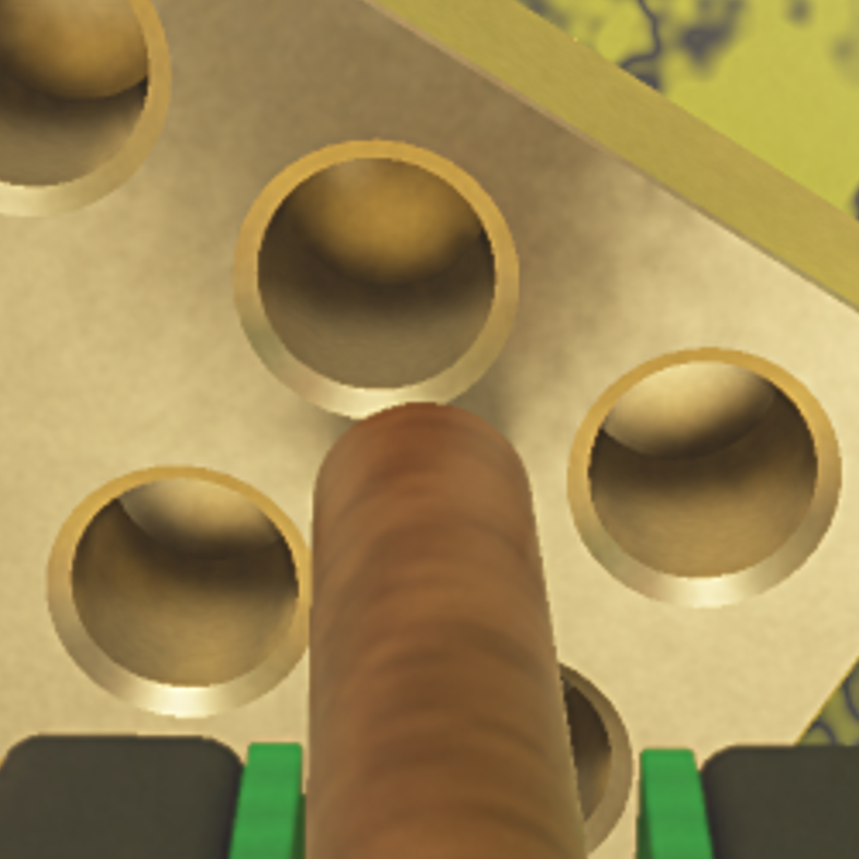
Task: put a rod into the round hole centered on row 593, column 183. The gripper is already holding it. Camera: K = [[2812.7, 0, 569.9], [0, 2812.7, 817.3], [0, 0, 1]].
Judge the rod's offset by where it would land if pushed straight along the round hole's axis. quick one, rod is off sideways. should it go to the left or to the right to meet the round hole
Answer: to the left

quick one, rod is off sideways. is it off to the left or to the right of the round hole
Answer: to the right

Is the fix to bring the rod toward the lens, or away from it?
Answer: Away from the lens, 10.1 mm.

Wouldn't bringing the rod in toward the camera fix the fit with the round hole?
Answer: No

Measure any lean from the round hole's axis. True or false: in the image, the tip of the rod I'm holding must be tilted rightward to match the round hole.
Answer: True

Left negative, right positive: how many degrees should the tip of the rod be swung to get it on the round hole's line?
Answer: 3°

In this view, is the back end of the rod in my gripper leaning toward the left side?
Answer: No
